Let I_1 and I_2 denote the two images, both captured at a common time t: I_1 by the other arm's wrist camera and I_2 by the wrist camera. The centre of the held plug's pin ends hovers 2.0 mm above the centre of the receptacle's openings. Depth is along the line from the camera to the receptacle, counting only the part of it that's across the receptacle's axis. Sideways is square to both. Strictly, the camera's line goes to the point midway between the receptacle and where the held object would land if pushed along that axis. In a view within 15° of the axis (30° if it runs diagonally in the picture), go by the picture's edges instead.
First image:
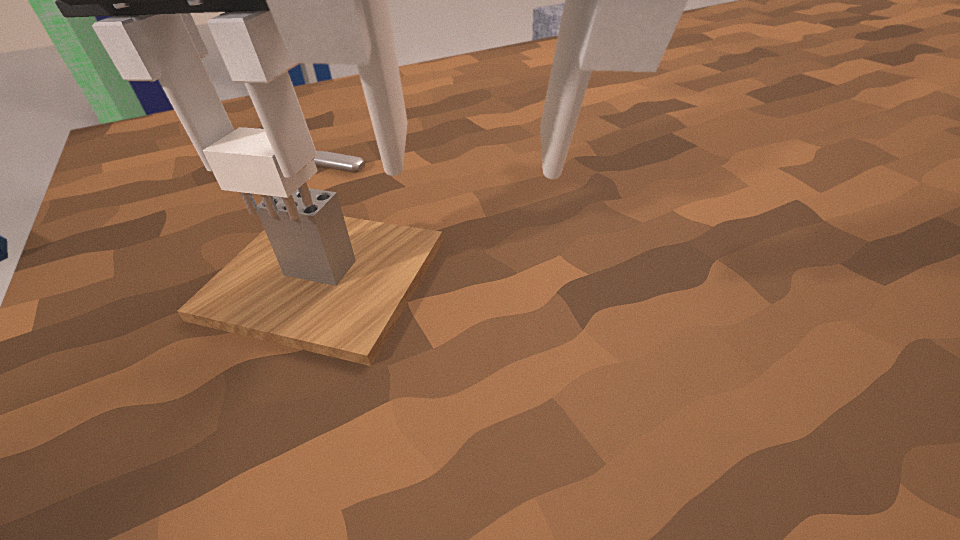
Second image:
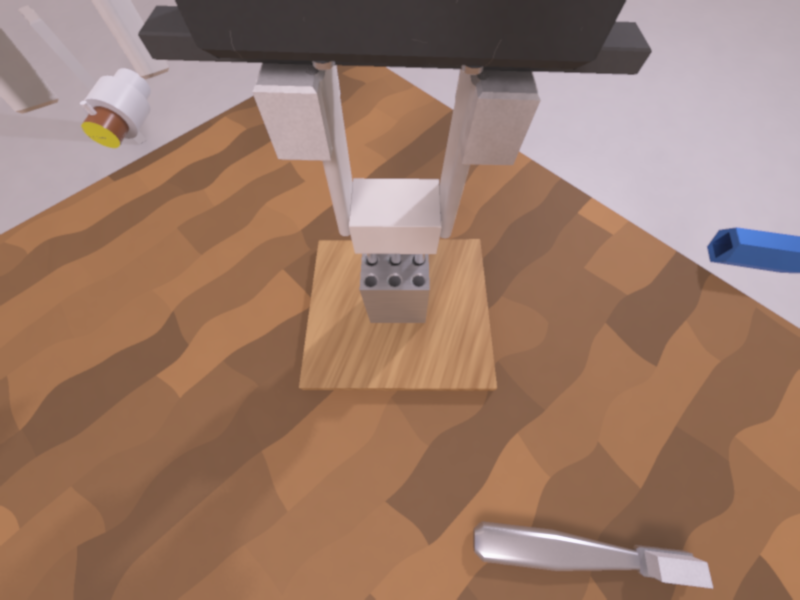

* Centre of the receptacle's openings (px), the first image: (296, 199)
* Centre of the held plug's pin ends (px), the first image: (281, 207)
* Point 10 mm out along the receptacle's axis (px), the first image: (290, 182)
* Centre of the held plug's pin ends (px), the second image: (396, 249)
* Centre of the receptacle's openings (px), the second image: (394, 269)
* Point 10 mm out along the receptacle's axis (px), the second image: (393, 259)
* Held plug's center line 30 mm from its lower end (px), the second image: (395, 210)
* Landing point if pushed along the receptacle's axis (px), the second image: (396, 251)
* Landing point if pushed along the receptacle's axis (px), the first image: (282, 211)
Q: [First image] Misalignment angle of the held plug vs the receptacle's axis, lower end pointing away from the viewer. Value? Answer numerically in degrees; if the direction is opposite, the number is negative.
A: -2
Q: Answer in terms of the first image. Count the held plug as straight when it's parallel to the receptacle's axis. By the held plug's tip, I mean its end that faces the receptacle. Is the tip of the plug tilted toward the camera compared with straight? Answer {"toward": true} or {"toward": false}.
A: {"toward": true}
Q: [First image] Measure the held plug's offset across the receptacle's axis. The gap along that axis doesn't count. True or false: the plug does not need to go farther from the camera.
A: False
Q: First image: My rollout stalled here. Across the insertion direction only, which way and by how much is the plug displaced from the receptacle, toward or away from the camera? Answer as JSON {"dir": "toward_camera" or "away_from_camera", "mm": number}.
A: {"dir": "toward_camera", "mm": 8}
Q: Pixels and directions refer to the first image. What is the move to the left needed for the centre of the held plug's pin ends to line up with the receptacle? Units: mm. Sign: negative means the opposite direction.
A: -8
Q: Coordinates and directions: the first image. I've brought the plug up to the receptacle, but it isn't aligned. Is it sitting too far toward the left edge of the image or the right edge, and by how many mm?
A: The left edge, 8 mm
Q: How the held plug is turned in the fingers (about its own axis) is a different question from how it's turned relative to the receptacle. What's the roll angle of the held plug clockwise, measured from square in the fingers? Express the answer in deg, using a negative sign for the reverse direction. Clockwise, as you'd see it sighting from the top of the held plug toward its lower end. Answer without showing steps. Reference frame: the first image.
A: 0
